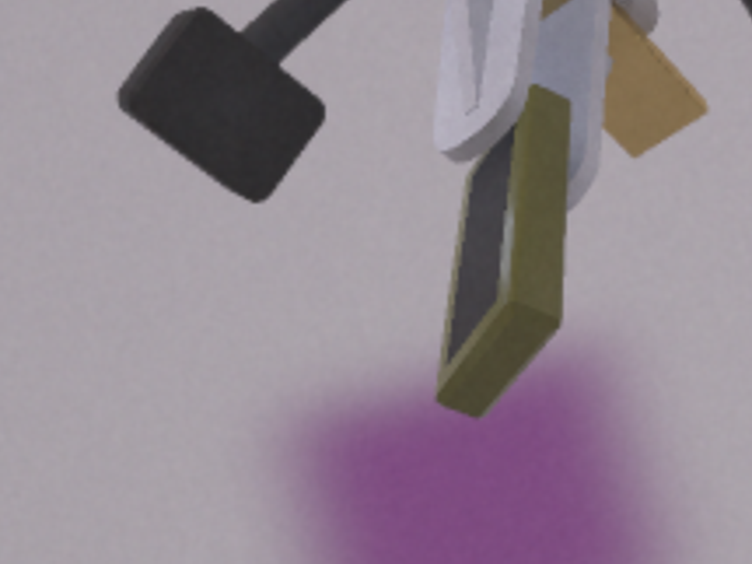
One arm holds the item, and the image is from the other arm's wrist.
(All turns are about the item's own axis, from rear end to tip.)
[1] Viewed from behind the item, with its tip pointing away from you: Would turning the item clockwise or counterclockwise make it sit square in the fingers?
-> counterclockwise
